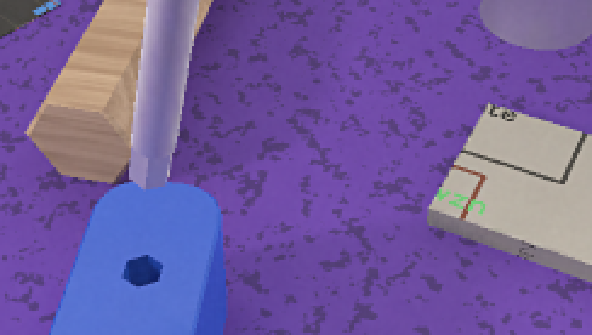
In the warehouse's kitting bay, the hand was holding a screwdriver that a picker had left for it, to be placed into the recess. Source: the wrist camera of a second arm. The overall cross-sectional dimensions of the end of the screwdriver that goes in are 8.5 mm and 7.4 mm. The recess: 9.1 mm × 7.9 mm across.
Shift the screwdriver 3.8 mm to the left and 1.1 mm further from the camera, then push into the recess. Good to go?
Not yet. Tilt the screwdriver's top 9 deg to the left and 8 deg further from the camera, pivoting on its bottom. Then make that move, and push it straight in.
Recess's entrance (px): [142, 270]
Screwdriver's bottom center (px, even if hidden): [149, 174]
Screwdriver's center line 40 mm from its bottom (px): [169, 24]
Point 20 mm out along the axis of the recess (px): [133, 204]
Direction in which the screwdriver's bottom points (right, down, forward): [-0.16, 0.67, 0.73]
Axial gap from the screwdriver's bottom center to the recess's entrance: 28.7 mm
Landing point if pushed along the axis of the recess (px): [161, 272]
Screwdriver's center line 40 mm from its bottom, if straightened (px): [128, 6]
